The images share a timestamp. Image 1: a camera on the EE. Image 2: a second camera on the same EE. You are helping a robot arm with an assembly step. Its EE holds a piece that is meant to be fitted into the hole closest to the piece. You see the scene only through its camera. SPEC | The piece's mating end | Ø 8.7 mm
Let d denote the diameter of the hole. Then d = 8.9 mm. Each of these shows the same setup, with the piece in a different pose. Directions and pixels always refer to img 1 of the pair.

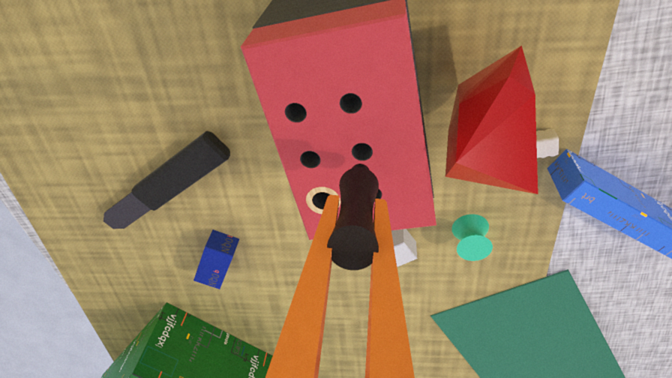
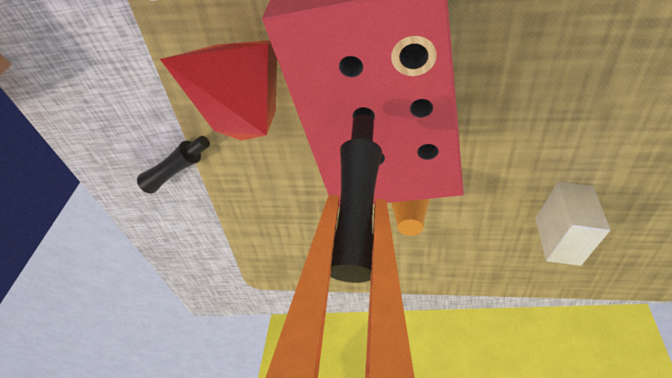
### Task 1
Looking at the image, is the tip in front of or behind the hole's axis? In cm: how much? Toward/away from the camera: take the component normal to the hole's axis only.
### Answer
behind, 0.49 cm

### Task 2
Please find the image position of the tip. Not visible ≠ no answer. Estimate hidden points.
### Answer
(360, 172)

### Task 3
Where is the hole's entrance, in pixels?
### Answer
(362, 151)

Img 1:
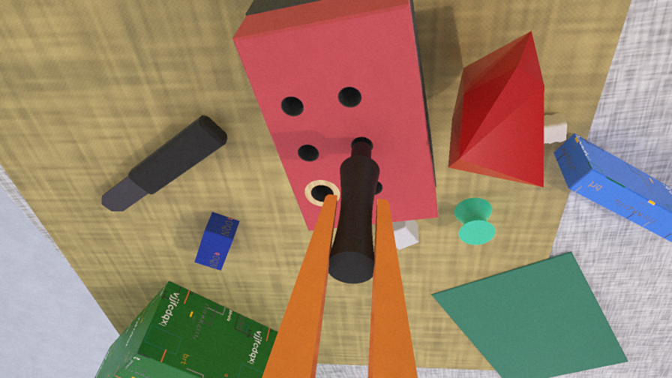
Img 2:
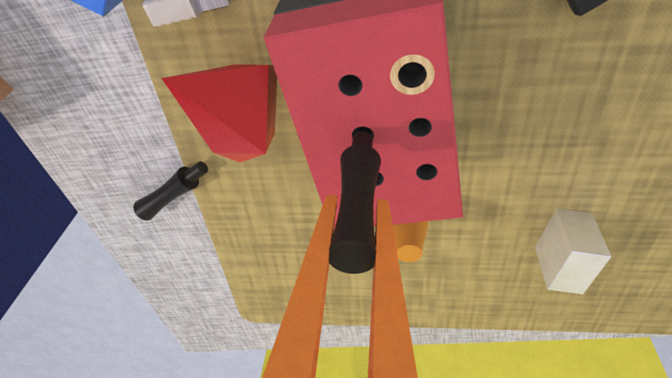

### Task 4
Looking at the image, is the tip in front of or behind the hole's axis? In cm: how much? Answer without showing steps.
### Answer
0.00 cm

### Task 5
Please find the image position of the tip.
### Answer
(361, 149)

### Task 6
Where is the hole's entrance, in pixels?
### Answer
(361, 145)

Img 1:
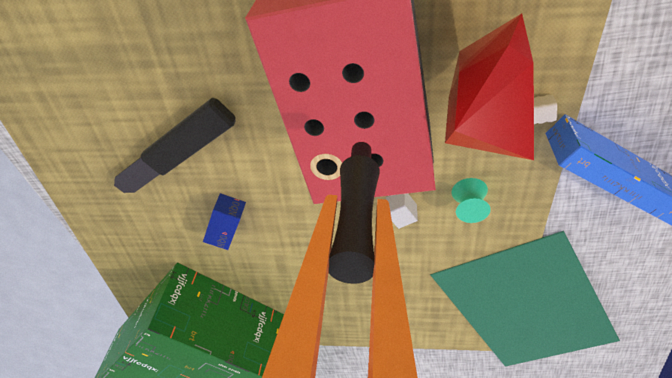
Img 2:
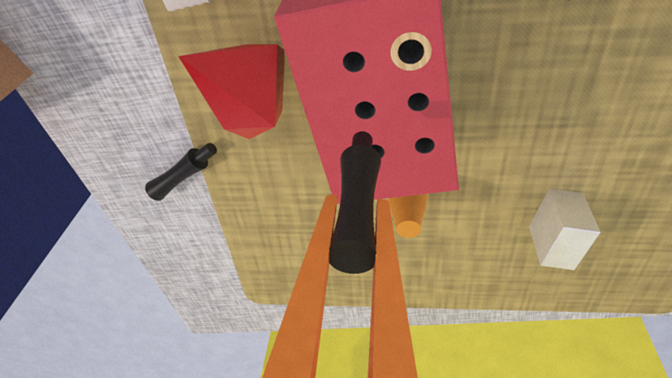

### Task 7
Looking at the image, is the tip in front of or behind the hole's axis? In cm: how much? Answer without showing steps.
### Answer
0.00 cm

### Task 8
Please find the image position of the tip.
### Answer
(361, 149)

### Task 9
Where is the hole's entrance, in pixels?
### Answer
(364, 120)

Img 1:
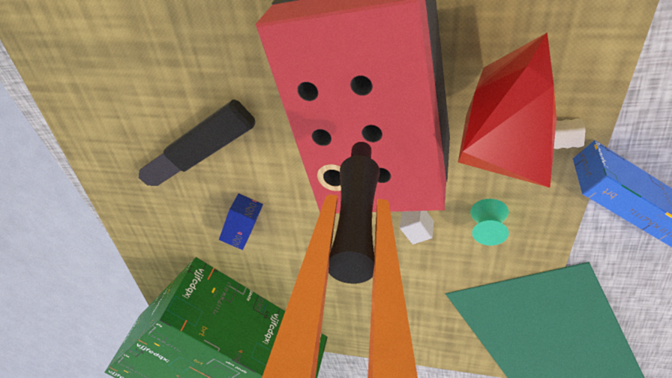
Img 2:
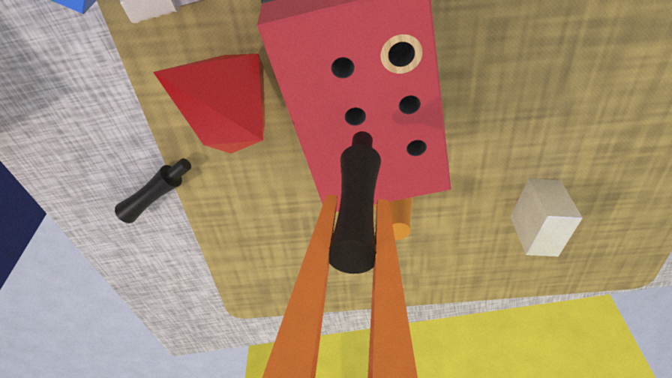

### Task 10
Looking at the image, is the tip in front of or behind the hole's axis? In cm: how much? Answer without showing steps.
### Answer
in front, 0.11 cm

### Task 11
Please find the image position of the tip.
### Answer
(361, 149)

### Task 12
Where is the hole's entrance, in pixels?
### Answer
(372, 133)

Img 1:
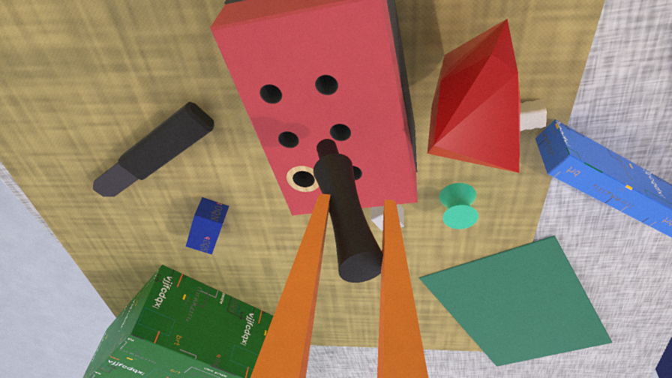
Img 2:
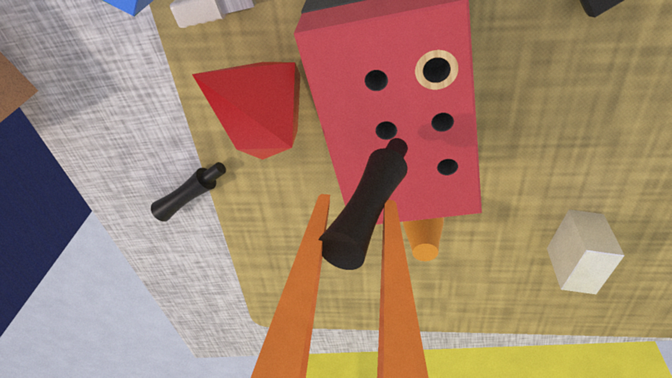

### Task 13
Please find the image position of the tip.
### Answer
(326, 146)

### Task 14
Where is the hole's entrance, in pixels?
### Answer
(340, 132)

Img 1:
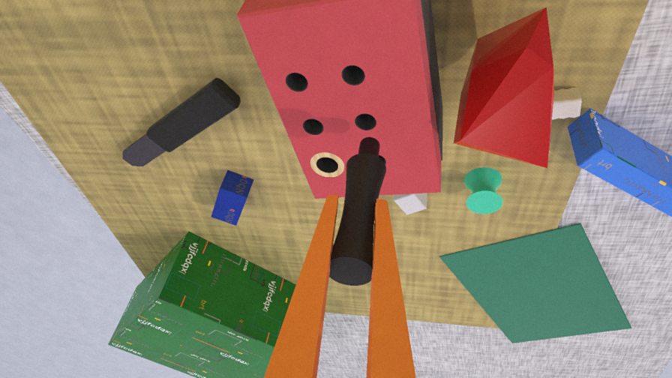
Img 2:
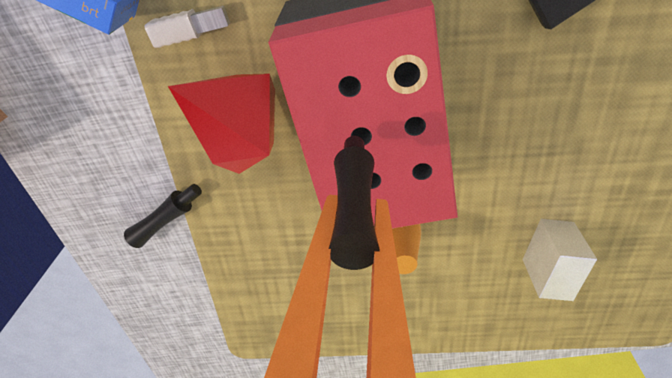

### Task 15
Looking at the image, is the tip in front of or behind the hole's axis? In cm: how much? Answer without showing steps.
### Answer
behind, 0.21 cm

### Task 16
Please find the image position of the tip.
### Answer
(370, 144)

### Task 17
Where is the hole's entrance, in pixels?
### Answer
(365, 122)
